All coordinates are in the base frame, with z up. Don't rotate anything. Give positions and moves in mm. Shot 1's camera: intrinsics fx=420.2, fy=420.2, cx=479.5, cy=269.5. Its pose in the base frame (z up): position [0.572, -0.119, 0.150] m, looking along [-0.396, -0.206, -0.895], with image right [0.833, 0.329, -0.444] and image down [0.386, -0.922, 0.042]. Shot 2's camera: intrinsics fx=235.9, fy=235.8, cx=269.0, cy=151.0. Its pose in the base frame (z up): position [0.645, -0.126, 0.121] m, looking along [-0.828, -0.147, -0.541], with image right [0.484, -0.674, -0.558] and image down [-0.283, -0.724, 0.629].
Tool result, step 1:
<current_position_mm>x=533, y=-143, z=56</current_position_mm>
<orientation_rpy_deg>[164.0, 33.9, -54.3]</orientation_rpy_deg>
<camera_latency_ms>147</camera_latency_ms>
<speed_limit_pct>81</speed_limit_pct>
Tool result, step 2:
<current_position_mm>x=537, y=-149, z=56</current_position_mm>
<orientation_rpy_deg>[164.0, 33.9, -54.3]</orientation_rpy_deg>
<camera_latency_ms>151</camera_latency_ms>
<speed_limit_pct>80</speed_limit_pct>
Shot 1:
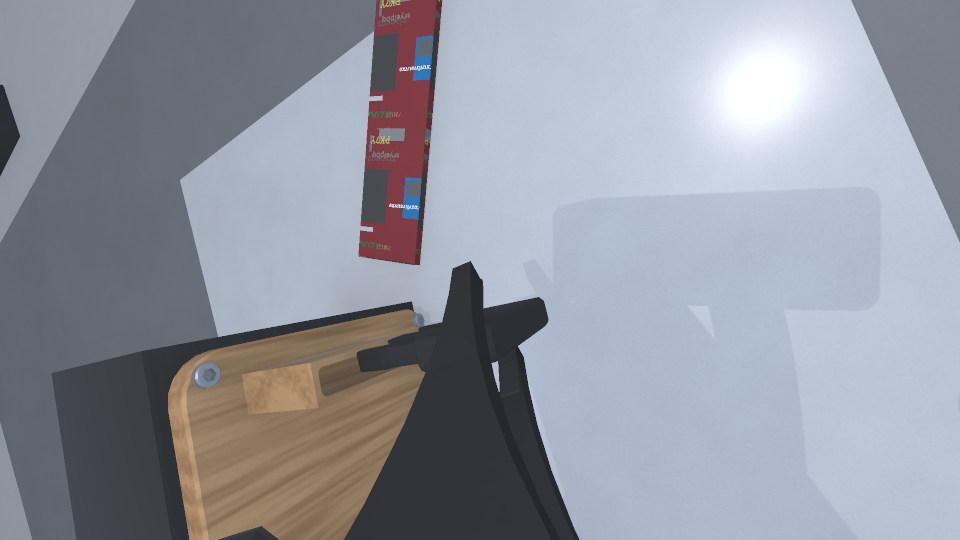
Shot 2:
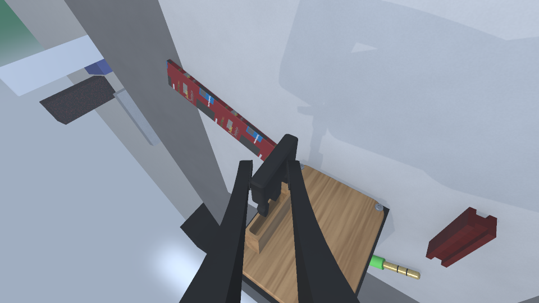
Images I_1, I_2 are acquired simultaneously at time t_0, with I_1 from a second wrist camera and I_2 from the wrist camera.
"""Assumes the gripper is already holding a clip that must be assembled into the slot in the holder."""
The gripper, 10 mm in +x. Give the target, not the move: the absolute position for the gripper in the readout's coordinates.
x=547, y=-149, z=56
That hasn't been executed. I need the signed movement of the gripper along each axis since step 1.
x=4, y=-6, z=0
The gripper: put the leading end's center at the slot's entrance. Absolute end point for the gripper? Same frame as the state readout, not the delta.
x=537, y=-152, z=65
